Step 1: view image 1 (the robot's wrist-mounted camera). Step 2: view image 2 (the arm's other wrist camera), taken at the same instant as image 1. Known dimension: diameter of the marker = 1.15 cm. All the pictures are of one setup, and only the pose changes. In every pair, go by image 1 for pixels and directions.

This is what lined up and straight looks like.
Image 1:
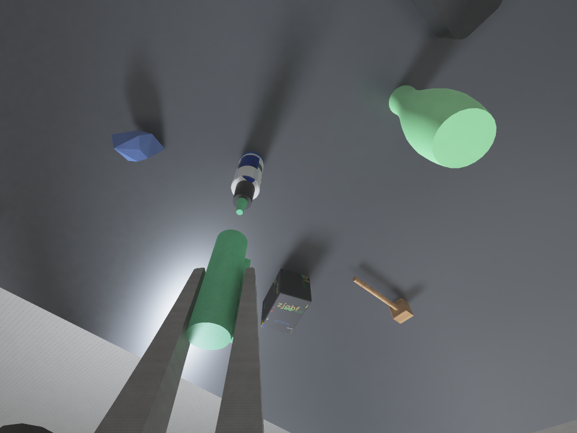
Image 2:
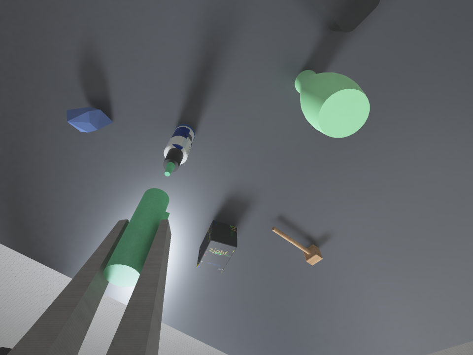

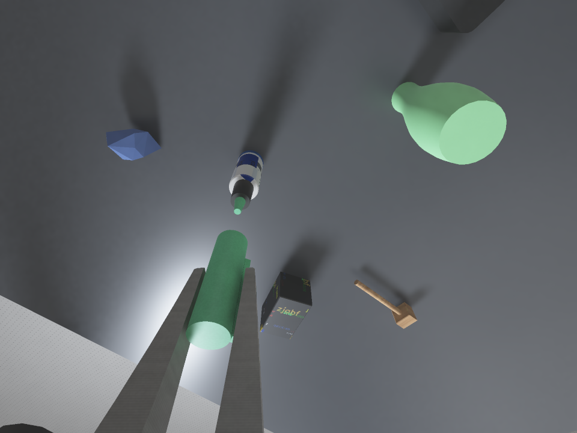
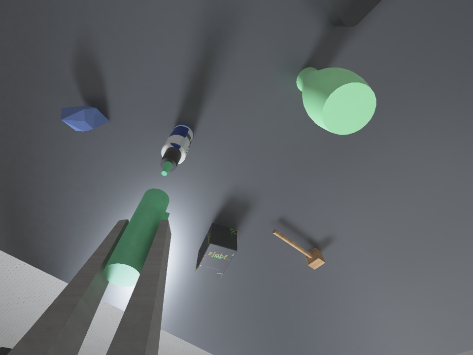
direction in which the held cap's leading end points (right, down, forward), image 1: [-0.01, -0.53, 0.85]
